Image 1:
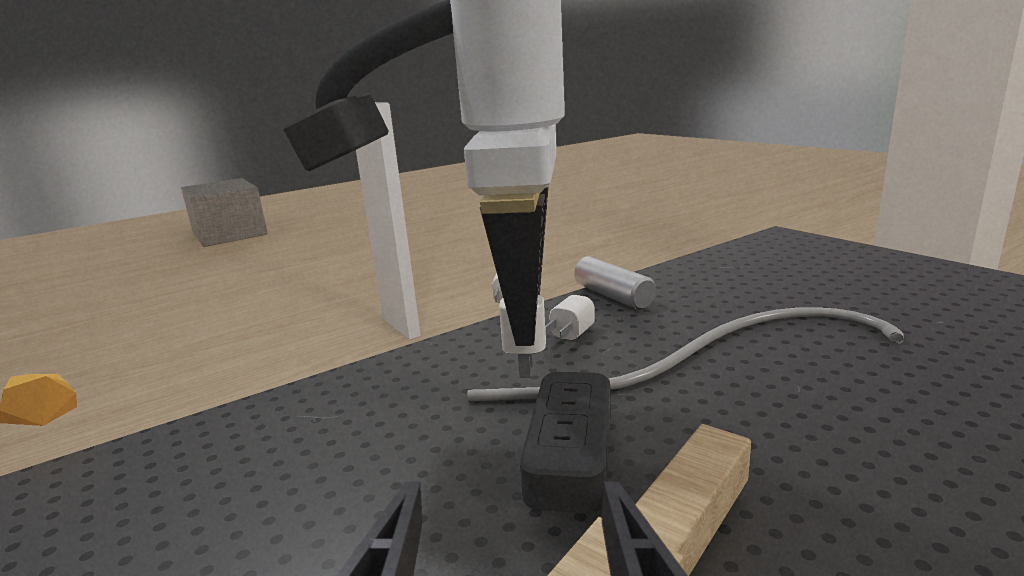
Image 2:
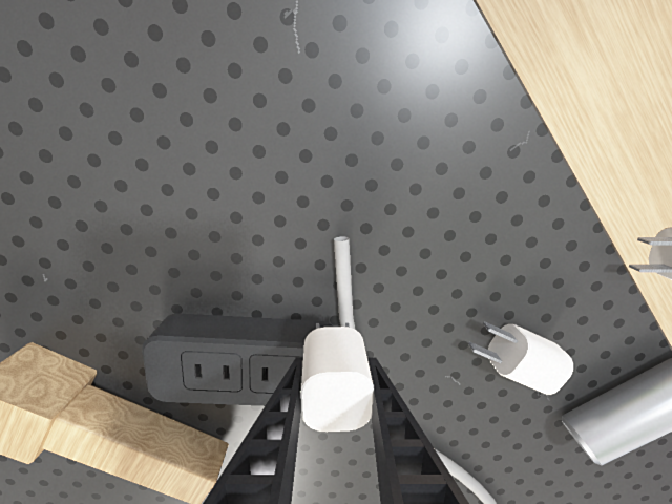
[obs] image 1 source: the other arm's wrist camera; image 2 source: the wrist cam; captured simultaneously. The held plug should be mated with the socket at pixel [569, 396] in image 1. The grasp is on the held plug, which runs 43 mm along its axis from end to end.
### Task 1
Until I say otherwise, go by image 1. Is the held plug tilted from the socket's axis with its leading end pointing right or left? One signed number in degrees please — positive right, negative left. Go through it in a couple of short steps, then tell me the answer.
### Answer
Leading end at (526, 372)
10 mm back along its center line: (525, 356)
If it were straight, that would be at (525, 356)
The difference has a component of 0.0 px left
At about 1.8 px/mm, that's 0.0 / 1.8 = 0.0 mm
Its tail end leans asin(0.0 / 10) = 0° that way
Answer: 0
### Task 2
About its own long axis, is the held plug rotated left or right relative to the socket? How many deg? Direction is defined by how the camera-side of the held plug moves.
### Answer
4° right
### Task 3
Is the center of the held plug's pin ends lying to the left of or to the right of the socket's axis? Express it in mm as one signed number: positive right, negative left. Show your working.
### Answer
Leading end at (526, 372), socket at (569, 396)
Gap along the axis ≈ 0.4 mm
Pushed straight in, it lands at (526, 373)
Its miss has a component of 41.7 px left
Scale that way ≈ 1.85 px/mm
Offset = 41.7 / 1.85 = 22.5 mm
Answer: -22.5
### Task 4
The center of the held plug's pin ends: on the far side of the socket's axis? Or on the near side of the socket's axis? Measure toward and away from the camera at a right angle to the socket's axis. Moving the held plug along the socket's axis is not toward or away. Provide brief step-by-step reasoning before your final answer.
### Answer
Image 1: leading end at (526, 372), socket at (569, 396)
Image 2: leading end at (332, 328), socket at (278, 375)
Let g be the gap along the axis, d the offset away from image 1's camera, and s the offset to the right in image 1
s ≈ -22.5 mm
In image 1 it looks 13.6 mm out along the axis: 0.86 g + 0.52 d + 0.02 s = 13.6
In image 2 it looks 18.7 mm across the axis (right is positive): 0.95 d + 0.3 s = 18.7
Solving: g = 0.1 mm, d = 26.8 mm
Answer: Far side
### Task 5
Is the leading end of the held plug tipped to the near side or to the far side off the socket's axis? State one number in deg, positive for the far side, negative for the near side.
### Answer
-2
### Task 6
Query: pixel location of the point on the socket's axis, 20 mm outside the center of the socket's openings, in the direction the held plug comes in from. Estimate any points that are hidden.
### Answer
(568, 361)
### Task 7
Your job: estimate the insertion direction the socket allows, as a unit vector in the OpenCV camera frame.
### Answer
[0.07, 0.93, 0.35]
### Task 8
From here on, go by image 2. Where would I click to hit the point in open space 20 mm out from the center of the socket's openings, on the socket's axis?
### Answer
(271, 409)
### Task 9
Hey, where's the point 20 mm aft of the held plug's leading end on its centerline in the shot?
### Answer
(334, 358)
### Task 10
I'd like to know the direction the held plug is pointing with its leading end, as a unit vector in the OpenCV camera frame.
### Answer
[-0.05, -0.33, 0.94]
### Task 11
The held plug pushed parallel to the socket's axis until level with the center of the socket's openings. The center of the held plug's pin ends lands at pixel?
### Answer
(332, 328)
